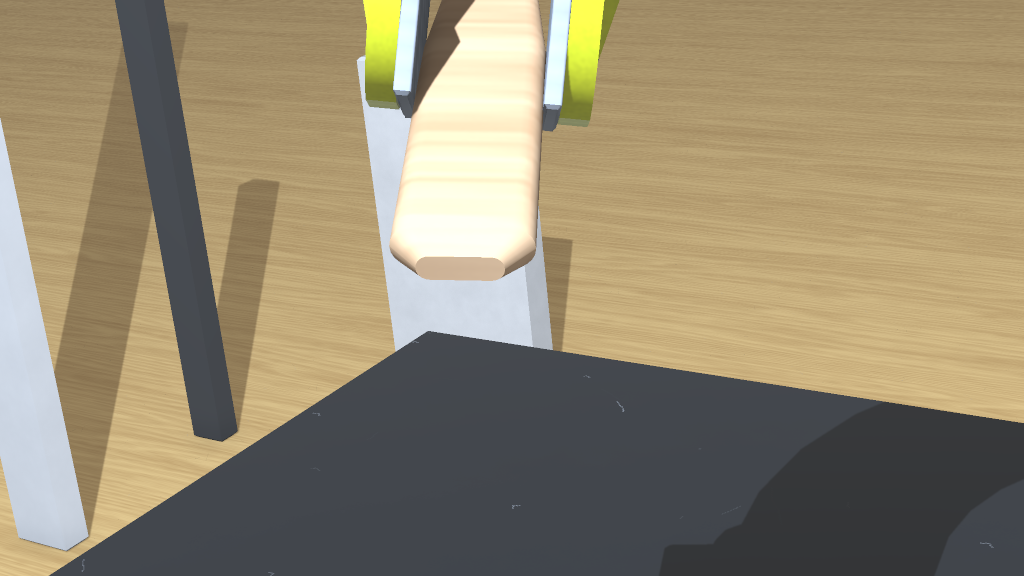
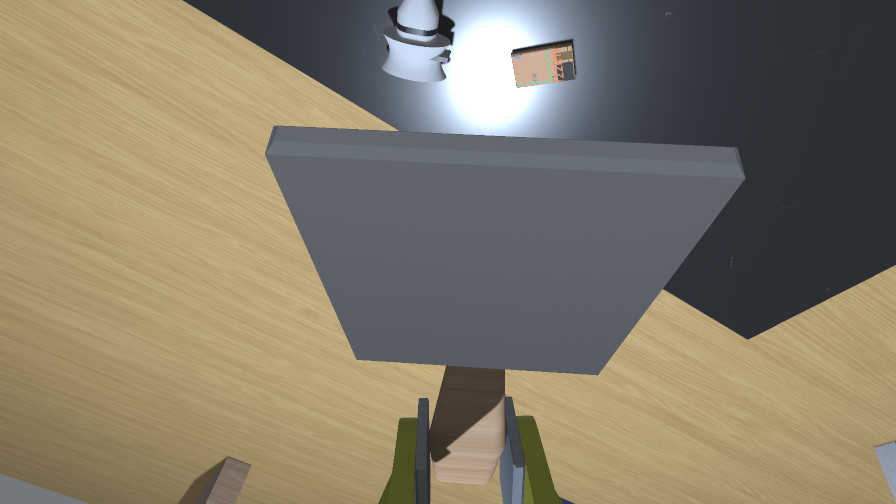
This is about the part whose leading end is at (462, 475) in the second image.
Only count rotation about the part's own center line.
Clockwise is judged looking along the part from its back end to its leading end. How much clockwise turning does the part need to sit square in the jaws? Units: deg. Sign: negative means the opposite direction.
-5

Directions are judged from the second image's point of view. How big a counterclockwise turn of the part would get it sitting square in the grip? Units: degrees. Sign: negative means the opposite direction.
5

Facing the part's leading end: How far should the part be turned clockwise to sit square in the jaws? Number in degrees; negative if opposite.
5
